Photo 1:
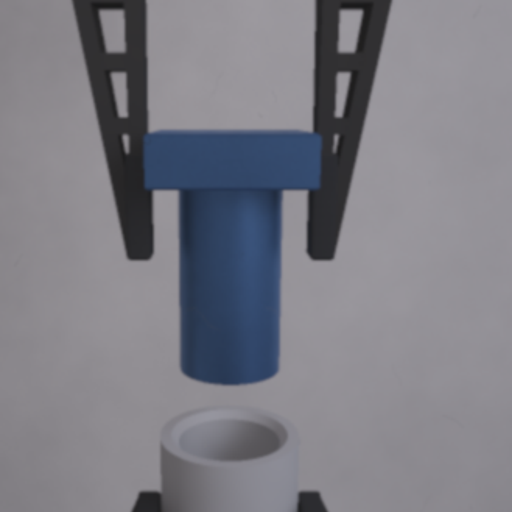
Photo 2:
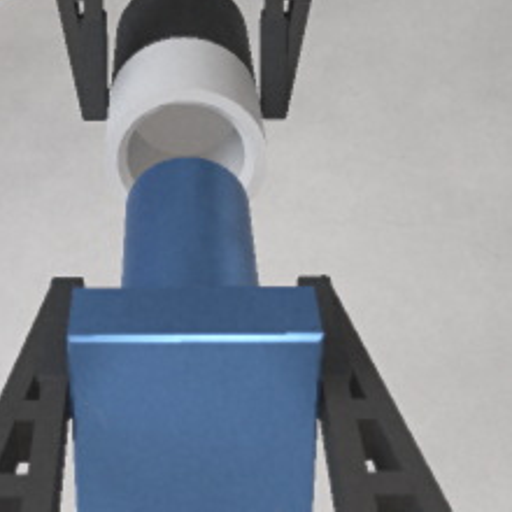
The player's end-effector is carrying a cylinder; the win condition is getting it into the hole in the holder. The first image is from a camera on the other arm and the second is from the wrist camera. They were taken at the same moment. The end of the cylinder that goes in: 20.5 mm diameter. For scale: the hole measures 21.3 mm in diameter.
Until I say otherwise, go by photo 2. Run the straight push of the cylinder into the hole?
Yes. It's lined up and straight, so slide it straight in.
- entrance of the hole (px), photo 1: (229, 433)
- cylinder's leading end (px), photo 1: (229, 366)
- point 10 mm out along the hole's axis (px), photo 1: (229, 388)
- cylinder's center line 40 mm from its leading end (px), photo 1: (230, 170)
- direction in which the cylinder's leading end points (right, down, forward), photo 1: [0.00, 0.98, 0.21]
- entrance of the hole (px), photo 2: (185, 161)
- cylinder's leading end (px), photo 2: (187, 210)
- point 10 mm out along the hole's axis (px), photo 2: (186, 193)
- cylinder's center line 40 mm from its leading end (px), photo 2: (193, 391)
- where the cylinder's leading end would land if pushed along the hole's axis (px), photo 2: (185, 161)
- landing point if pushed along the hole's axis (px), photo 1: (229, 433)
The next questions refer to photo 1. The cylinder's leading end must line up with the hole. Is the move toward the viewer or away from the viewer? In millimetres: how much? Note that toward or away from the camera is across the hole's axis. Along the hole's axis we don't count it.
0 mm
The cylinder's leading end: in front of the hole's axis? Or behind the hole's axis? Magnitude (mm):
0 mm
